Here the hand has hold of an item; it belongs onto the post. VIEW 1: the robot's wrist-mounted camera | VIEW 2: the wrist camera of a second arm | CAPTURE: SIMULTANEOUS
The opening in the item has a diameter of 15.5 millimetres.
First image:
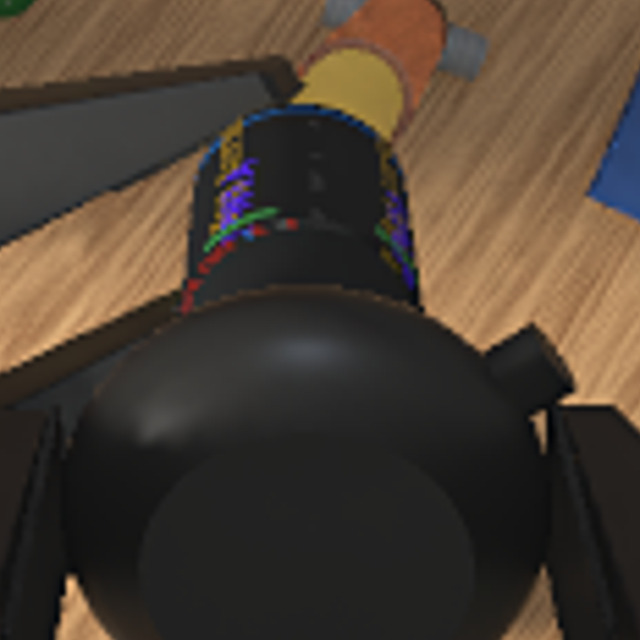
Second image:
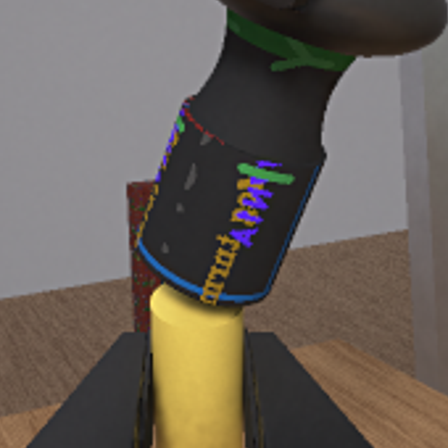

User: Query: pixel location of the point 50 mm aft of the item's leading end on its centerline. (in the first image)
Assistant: (305, 510)
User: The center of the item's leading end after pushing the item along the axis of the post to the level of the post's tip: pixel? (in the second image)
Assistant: (203, 294)
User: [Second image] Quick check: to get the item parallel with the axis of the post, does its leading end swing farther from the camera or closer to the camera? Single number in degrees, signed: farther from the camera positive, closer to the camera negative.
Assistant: -0.6
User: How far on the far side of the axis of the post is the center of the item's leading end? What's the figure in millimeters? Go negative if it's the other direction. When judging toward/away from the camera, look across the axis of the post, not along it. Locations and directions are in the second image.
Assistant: 1.7
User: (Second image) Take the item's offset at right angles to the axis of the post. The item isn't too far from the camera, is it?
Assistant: Yes, it is.
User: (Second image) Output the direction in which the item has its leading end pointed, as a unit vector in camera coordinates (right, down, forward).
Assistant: [-0.32, 0.91, 0.27]
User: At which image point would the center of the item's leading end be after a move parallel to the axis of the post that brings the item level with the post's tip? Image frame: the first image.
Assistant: (308, 185)
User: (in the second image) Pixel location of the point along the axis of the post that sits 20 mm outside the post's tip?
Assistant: (195, 189)
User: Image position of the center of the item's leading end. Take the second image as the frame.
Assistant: (203, 260)
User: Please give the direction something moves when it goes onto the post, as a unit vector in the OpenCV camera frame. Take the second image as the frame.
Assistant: [0.01, 0.96, 0.27]
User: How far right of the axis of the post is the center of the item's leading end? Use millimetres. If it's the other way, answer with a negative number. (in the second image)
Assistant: 1.1
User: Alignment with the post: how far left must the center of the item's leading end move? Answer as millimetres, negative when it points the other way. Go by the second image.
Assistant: 1.1
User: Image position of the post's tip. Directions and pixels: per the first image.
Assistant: (291, 183)
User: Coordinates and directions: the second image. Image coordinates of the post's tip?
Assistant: (197, 300)
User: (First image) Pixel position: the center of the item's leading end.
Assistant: (299, 197)
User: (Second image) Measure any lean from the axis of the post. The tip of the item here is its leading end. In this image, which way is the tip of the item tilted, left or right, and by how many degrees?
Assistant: Left, 19.3 degrees
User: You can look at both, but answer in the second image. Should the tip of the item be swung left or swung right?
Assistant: It should be swung right.
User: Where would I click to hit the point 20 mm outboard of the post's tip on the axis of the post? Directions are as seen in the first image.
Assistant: (261, 224)
